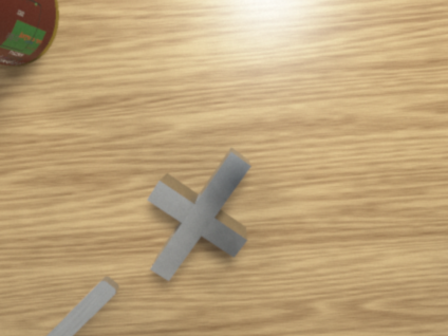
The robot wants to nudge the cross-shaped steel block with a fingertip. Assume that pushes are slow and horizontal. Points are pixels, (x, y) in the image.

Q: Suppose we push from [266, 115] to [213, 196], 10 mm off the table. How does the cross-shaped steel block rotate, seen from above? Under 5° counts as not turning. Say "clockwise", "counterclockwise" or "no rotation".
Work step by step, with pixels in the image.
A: In the image, it goes mostly down.
The center of mass is at [199, 214].
The push's line passes through the center of mass.
Pushing down, through the center of mass, slides it with almost no turn.
Answer: no rotation
